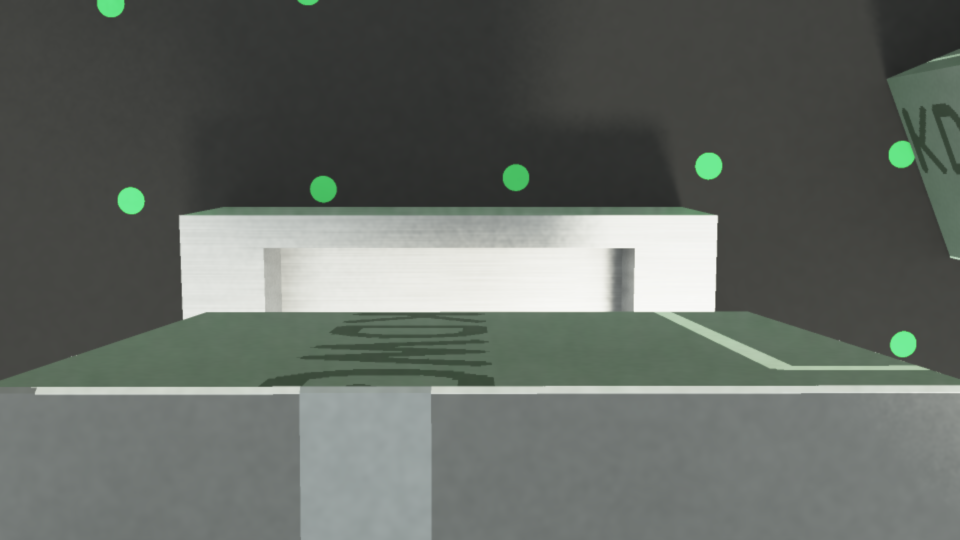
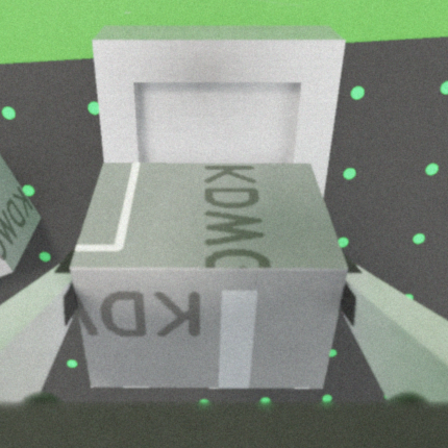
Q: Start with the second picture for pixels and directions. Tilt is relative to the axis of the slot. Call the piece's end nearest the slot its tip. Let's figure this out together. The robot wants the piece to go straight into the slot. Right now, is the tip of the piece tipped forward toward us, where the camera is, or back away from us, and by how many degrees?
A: Forward toward us, 4 degrees.
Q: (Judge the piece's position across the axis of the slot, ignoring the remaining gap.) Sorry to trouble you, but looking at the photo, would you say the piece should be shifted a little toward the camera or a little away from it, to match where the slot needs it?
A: toward
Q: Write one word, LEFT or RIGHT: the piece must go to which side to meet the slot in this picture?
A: RIGHT
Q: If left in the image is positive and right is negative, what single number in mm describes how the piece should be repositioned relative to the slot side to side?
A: -4.9 mm
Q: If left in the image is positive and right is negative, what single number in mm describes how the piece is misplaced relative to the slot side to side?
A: +4.9 mm
